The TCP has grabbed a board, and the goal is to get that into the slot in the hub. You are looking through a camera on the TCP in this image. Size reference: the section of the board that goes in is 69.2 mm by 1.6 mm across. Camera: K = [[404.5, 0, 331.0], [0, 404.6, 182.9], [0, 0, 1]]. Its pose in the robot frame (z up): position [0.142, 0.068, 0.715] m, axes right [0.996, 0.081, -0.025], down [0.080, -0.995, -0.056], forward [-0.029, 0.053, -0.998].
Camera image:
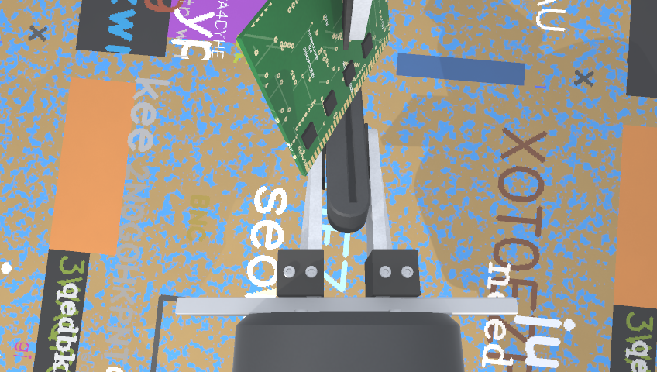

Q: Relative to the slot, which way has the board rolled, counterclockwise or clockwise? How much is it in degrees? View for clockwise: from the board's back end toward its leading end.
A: Clockwise, 30 deg
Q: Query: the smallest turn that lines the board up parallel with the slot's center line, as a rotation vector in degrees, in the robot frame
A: [-1, 10, -5]
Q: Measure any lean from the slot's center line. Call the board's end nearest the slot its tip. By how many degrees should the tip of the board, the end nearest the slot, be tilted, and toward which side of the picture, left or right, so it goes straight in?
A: 11° to the left
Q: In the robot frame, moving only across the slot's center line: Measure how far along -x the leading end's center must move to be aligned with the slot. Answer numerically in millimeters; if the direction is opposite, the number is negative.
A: -1
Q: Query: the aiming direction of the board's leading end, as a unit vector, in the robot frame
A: [0.20, -0.43, -0.88]
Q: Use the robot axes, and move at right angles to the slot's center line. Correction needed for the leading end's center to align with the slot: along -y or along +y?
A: +y
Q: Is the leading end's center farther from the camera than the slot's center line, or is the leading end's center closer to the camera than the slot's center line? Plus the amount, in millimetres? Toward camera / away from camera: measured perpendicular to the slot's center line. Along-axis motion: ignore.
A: Closer, 5 mm
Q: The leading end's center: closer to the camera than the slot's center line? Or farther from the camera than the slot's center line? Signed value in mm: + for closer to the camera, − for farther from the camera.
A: 5
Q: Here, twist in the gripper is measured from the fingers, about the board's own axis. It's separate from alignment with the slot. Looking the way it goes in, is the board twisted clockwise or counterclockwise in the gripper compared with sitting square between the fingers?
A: It's twisted clockwise in the gripper.
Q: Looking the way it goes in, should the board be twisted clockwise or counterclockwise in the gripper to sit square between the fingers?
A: It should be twisted counterclockwise in the gripper.
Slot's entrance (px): (349, 127)
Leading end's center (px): (349, 101)
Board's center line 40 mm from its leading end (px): (329, 7)
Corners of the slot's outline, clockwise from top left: (343, 67), (348, 67), (356, 200), (350, 200)
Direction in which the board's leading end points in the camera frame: [0.18, 0.50, 0.85]
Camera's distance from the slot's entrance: 17.2 cm
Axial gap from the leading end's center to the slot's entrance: 21 mm
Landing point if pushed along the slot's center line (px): (347, 136)
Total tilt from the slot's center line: 12 deg
